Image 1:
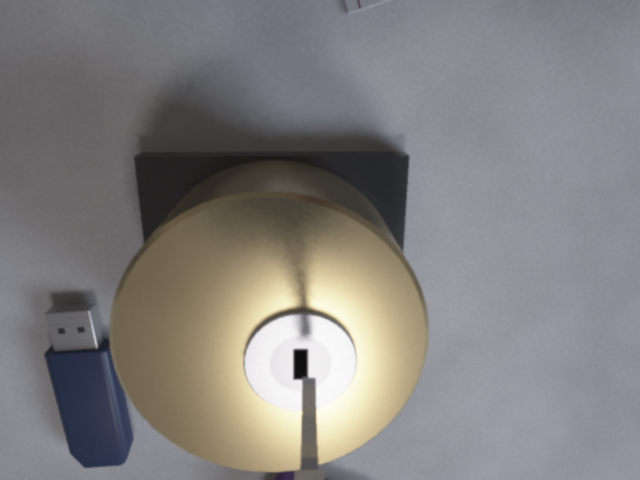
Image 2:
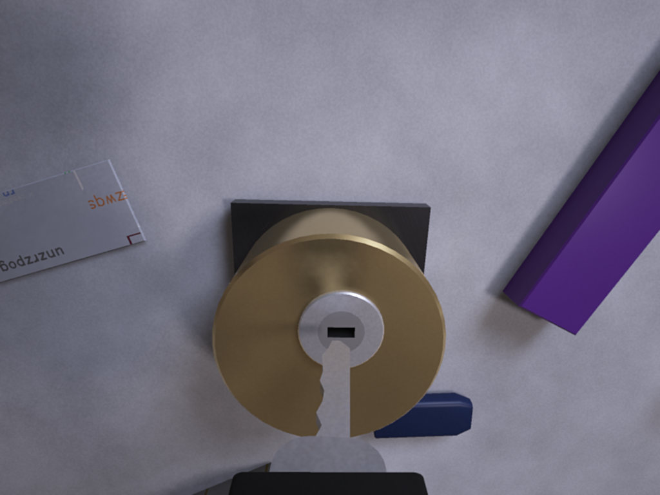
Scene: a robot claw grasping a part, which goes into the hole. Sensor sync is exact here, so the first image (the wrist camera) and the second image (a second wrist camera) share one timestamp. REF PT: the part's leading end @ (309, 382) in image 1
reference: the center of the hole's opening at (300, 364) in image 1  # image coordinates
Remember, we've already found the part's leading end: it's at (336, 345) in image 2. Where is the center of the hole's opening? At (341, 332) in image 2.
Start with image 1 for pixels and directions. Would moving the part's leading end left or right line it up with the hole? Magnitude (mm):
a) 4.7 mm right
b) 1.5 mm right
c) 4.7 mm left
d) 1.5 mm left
d
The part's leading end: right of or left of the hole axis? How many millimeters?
Right, 1.5 mm
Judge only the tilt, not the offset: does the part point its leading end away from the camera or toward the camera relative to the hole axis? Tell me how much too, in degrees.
Away, 3°
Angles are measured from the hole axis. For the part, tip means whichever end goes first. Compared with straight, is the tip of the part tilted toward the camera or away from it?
The tip is tilted 3° away from the camera.
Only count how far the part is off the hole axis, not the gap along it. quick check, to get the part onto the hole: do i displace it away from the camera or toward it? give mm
away from the camera, 1.6 mm
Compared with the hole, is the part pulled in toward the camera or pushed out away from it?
Pulled in
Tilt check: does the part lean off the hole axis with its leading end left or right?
Right
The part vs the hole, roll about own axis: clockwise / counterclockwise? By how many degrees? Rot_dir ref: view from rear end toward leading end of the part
0°
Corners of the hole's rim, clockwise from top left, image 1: (292, 348), (308, 348), (308, 379), (293, 380)
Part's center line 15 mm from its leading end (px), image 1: (309, 433)
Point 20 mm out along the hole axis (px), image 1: (302, 431)
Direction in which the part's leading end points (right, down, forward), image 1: [-0.02, -0.27, 0.96]
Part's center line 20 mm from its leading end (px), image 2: (332, 402)
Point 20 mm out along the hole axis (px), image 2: (344, 379)
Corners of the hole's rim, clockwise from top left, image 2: (327, 327), (355, 327), (354, 337), (327, 337)
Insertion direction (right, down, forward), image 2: [-0.02, -0.30, 0.96]
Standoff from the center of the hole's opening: 8.6 mm
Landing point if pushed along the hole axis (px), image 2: (335, 327)
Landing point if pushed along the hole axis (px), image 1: (307, 357)
